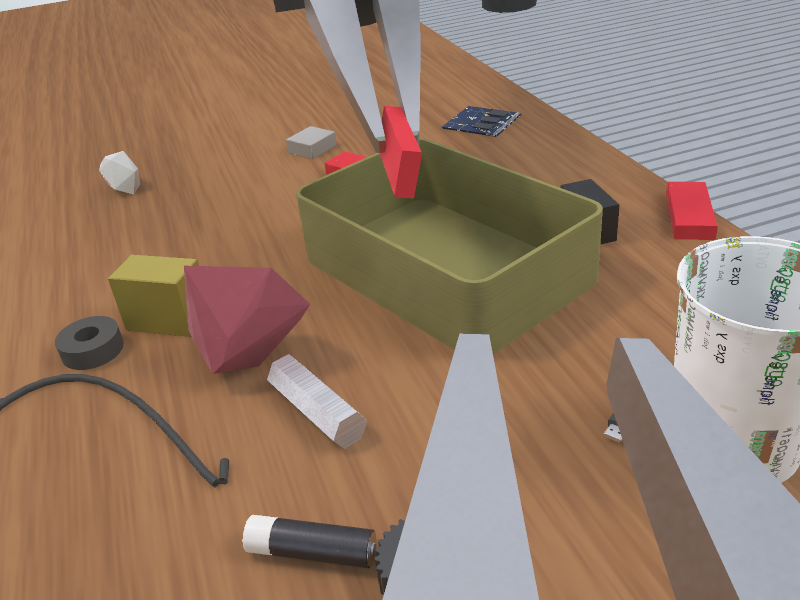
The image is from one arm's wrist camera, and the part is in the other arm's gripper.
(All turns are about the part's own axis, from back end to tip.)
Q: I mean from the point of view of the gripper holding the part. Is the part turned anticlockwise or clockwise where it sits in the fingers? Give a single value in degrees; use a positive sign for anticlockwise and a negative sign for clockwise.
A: 15
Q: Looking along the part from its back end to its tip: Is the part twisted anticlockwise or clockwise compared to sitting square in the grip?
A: Anticlockwise
